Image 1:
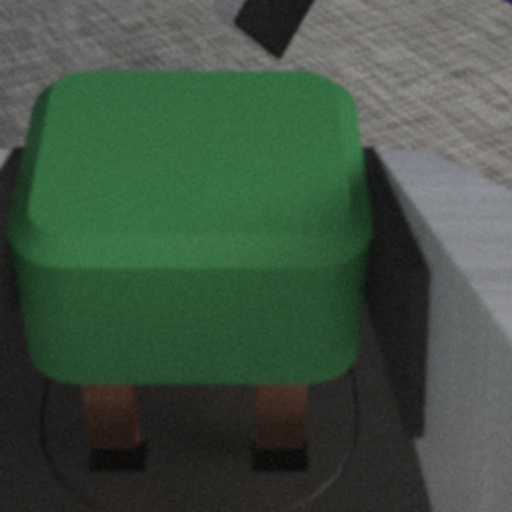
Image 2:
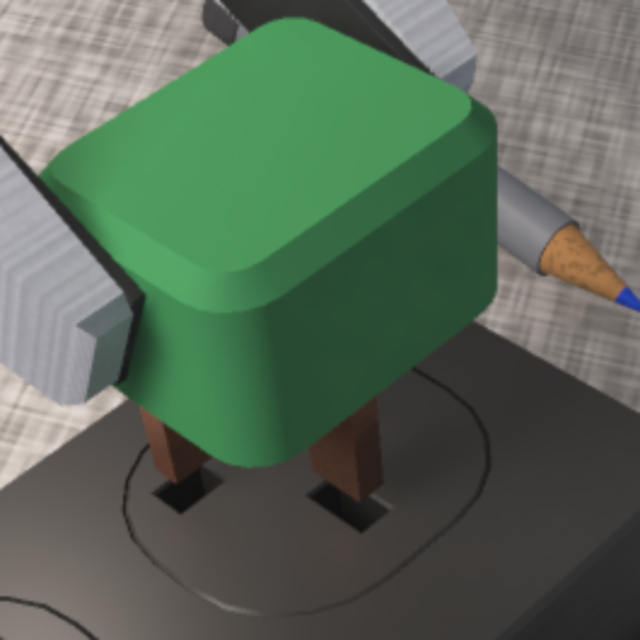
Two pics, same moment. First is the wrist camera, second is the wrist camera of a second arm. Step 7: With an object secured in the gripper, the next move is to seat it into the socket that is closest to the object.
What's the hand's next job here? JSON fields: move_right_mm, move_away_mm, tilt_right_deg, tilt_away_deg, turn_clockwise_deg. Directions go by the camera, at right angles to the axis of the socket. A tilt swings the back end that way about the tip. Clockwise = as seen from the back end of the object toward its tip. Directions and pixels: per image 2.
{"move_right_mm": -0.1, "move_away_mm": -0.1, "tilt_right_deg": 0, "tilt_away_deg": 0, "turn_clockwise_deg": 0}
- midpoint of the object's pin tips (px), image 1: (198, 380)
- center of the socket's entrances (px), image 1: (199, 395)
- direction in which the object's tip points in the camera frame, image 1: [0.00, 0.77, 0.64]
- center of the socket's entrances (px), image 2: (306, 472)
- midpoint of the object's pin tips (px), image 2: (304, 451)
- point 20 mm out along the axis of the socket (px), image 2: (288, 347)
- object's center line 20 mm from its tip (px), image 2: (286, 322)
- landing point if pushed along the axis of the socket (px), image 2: (307, 472)
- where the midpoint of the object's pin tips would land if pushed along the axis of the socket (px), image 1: (198, 395)
